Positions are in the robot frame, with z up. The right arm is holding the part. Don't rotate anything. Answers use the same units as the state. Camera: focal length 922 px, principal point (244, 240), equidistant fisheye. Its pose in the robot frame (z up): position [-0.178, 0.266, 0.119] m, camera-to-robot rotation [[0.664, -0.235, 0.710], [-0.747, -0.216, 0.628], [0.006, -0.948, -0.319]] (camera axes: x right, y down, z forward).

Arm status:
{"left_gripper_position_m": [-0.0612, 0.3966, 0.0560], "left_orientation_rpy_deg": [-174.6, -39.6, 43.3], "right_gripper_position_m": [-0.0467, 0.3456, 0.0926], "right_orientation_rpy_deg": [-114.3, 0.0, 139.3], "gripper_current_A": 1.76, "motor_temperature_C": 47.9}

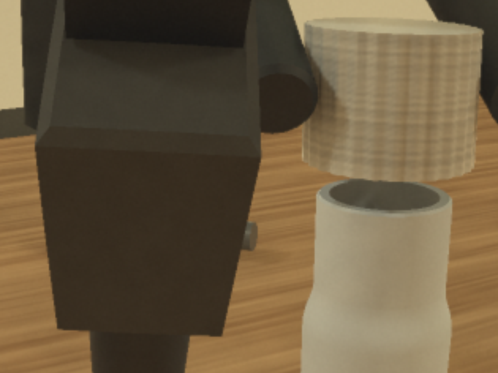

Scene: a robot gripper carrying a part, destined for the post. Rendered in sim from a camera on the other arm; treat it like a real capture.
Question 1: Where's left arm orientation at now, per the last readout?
[-174.6, -39.6, 43.3]
